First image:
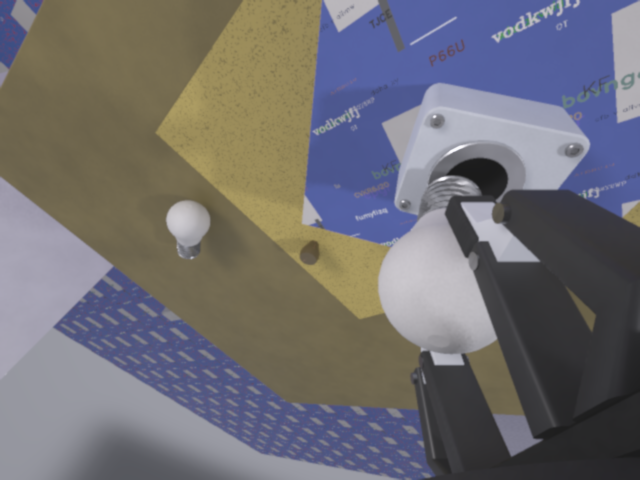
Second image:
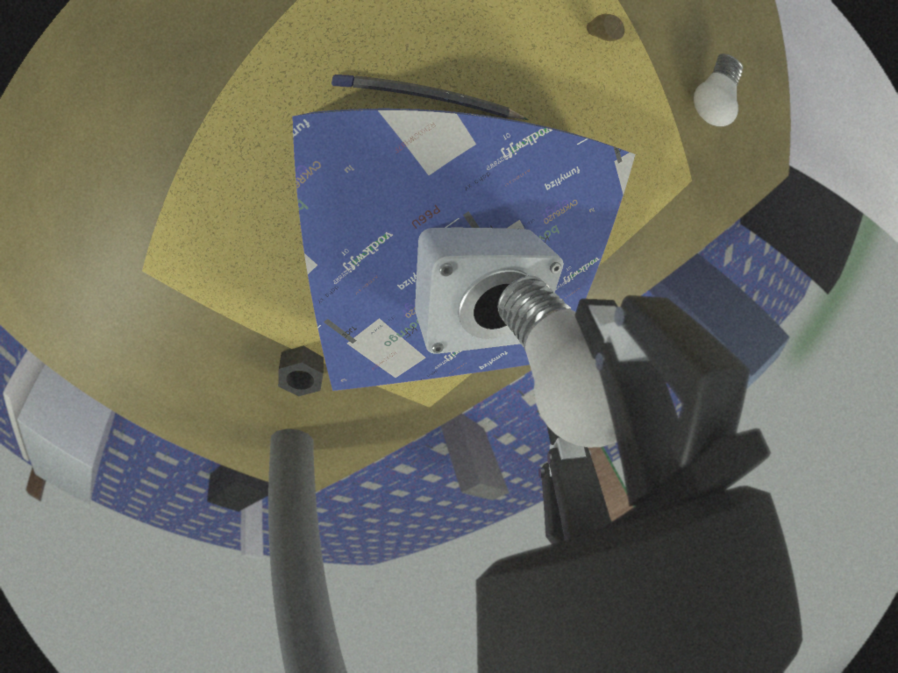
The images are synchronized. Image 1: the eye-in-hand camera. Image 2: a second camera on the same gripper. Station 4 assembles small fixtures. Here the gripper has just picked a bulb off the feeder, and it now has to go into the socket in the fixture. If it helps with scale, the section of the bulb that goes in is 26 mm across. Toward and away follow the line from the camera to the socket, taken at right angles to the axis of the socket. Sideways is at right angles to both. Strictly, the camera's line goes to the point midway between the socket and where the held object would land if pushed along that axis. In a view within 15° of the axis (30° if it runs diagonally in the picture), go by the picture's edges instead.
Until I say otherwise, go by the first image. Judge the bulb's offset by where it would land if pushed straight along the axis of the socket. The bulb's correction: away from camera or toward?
Toward the camera.
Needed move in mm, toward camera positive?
3.2 mm
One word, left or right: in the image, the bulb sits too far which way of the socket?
left
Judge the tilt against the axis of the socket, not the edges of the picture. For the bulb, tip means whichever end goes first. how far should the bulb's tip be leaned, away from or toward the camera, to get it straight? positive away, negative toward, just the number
-2°
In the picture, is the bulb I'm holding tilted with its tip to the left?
No
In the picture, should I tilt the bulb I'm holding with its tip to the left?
Yes
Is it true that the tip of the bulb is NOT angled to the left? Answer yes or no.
yes
